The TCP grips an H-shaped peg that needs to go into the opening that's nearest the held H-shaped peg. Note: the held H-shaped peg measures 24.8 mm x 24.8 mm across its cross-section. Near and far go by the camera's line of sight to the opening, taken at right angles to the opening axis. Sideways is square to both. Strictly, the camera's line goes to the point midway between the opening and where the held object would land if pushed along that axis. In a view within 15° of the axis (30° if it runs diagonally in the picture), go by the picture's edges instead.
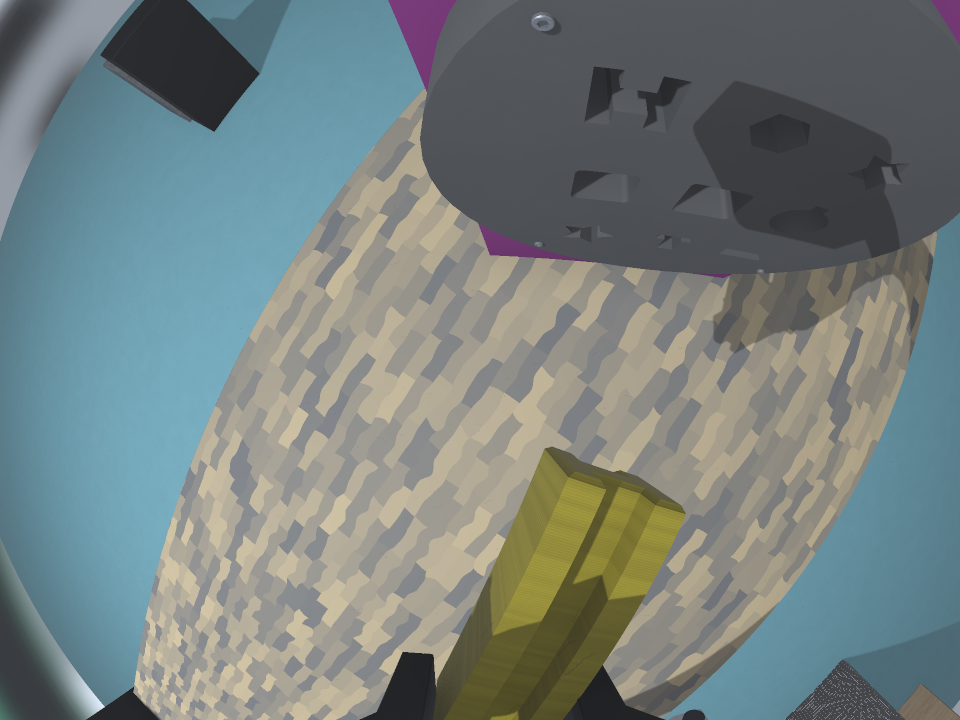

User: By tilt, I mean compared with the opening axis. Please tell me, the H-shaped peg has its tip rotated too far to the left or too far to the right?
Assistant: Too far to the right.

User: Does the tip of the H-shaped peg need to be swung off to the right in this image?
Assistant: No.

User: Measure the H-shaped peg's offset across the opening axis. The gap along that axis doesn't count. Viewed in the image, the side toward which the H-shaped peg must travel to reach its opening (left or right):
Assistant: Right

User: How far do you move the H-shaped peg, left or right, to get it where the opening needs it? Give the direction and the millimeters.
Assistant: 3 mm right

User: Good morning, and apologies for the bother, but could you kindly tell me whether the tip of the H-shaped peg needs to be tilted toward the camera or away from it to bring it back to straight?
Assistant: Toward

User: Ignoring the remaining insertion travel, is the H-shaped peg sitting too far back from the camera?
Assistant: No.

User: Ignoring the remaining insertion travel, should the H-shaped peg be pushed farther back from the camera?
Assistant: Yes.
